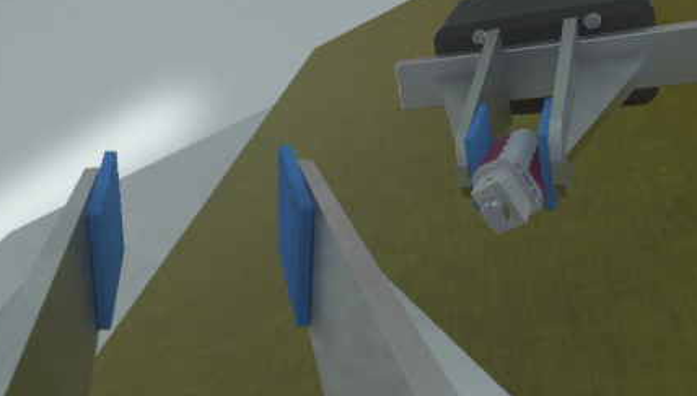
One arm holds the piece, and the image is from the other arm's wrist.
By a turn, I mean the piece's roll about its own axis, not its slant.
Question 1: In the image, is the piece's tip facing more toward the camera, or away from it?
toward
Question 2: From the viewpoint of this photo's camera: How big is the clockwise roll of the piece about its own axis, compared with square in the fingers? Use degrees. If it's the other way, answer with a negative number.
-25
